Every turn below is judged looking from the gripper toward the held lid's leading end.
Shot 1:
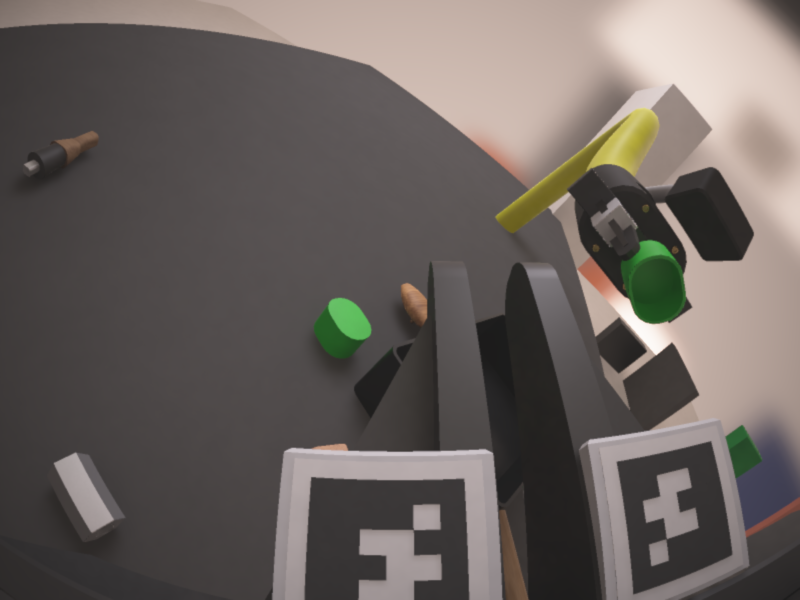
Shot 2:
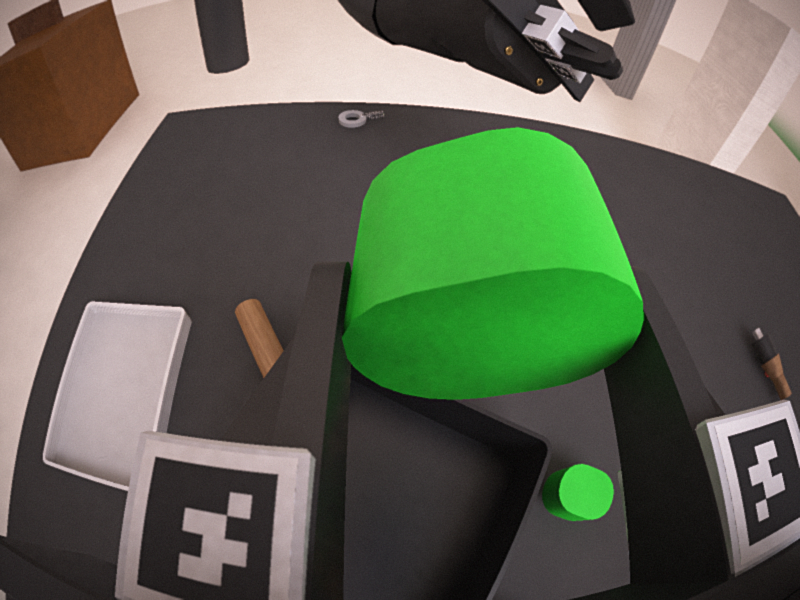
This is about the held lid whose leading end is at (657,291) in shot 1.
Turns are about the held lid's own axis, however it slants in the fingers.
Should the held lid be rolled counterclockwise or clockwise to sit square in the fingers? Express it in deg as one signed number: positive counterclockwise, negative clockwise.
-22.8
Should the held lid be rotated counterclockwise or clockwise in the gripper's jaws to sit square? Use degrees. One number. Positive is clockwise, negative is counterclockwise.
+22.8
